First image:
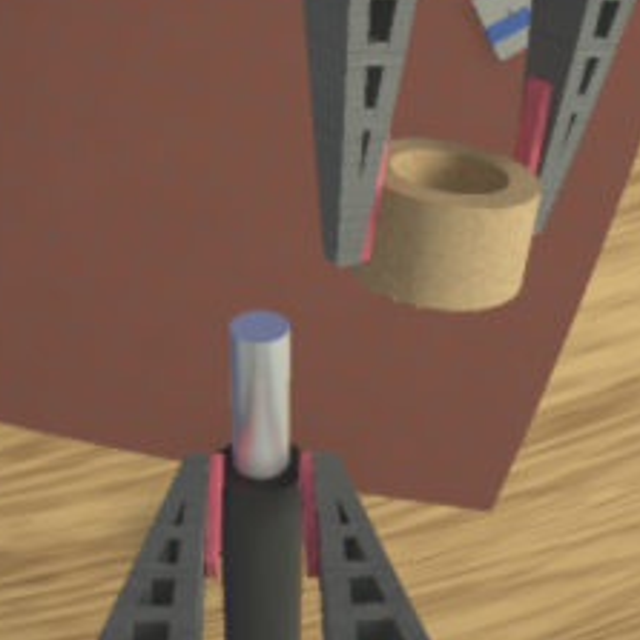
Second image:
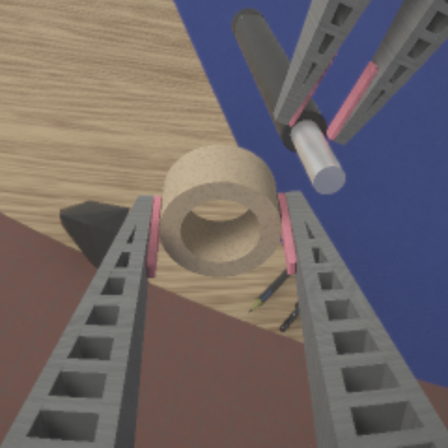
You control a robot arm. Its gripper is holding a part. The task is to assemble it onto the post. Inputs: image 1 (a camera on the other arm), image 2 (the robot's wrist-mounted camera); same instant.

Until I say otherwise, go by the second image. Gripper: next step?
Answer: Swing the part's back end 7° right, pivoting on its leading end. Shift the part 30.3 mm right and 12.4 mm to the far side. Then push it straight on.

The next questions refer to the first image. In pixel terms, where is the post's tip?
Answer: (259, 326)

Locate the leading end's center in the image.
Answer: (432, 268)

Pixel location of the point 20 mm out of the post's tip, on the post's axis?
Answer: (258, 218)

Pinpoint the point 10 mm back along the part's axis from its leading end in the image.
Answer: (442, 215)

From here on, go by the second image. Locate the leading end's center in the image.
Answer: (219, 192)

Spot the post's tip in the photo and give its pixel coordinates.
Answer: (329, 180)

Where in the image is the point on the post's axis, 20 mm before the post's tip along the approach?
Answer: (349, 220)

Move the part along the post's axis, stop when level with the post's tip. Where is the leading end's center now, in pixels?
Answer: (218, 185)

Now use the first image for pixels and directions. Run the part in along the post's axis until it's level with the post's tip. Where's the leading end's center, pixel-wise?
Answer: (431, 284)
